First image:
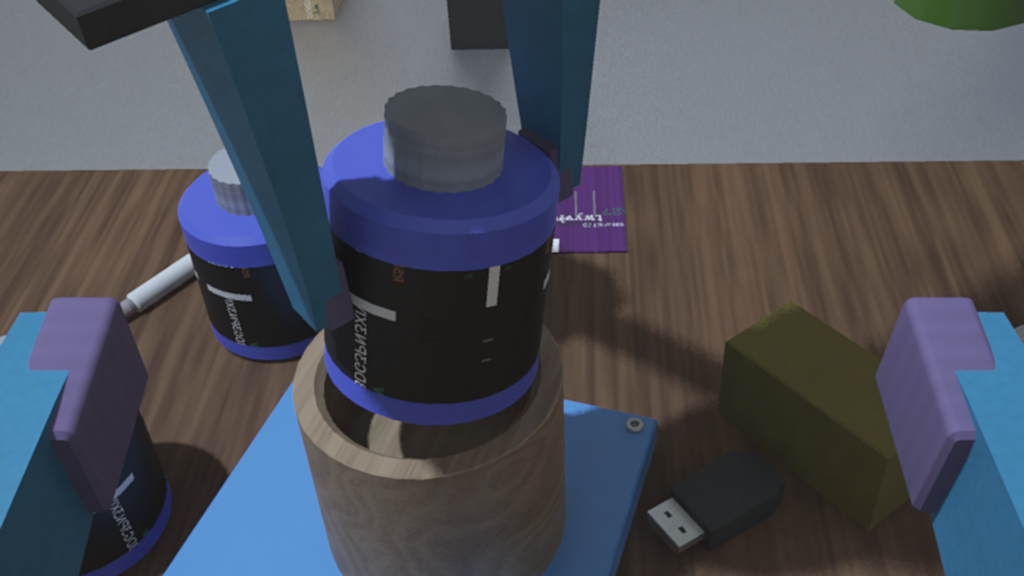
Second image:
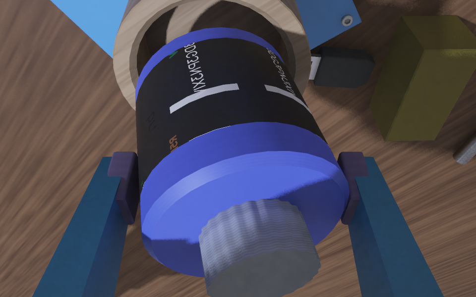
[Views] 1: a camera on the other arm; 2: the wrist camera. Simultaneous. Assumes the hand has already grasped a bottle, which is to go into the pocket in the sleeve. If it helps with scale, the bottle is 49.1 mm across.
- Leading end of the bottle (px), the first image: (431,360)
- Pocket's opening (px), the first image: (427,372)
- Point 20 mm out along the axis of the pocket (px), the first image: (419,309)
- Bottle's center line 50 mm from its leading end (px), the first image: (442,170)
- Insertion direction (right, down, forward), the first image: [0.05, 0.76, 0.65]
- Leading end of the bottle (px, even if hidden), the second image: (213,94)
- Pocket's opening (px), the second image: (213,76)
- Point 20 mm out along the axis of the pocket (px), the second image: (213,116)
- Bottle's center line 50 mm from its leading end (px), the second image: (249,225)
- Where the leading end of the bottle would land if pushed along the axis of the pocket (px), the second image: (213,83)
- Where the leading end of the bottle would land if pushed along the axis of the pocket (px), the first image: (434,379)
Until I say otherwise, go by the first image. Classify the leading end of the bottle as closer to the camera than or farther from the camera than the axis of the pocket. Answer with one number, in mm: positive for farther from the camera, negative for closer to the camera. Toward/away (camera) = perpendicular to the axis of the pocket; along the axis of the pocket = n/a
-2.6
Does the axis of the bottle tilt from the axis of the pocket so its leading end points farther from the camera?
No
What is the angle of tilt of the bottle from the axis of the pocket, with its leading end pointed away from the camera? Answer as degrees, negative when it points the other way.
-5
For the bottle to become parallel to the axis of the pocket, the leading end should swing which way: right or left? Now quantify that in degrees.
Right, 8 degrees
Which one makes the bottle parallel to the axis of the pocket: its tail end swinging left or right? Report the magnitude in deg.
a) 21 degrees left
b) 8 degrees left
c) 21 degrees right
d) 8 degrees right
b
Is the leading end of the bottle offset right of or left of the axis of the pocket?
Right
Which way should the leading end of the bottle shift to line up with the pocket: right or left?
Left
